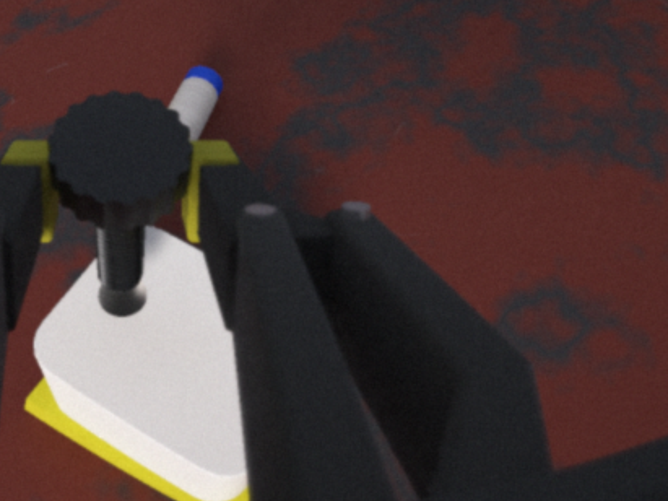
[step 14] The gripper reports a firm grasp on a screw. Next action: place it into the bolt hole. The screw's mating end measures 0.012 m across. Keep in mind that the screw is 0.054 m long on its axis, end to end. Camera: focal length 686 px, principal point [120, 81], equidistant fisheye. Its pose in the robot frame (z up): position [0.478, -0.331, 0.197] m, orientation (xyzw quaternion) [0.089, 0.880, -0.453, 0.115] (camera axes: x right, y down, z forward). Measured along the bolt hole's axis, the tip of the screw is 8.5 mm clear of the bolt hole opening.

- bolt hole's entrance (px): [122, 295]
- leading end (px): [120, 273]
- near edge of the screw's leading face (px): [122, 293]
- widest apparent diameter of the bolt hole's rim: 50 px
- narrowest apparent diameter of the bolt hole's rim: 43 px
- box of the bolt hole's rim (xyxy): [97, 273, 147, 317]
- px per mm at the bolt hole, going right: 3.7
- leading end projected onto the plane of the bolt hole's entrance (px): [121, 288]

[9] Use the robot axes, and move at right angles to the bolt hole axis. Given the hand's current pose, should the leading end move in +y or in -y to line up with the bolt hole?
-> +y

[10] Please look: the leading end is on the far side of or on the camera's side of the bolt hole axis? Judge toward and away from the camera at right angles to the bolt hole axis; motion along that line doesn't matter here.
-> far side

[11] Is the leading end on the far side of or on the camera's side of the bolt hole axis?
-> far side

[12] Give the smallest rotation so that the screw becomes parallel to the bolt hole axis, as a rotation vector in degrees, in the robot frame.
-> [0, 3, -1]

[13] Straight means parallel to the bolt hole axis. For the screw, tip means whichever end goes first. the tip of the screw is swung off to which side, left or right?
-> left

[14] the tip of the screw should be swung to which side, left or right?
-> right

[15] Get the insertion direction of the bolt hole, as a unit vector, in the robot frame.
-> [0.22, -0.18, -0.96]

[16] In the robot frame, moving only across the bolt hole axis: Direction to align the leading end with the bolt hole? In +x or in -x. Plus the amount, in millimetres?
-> 0 mm
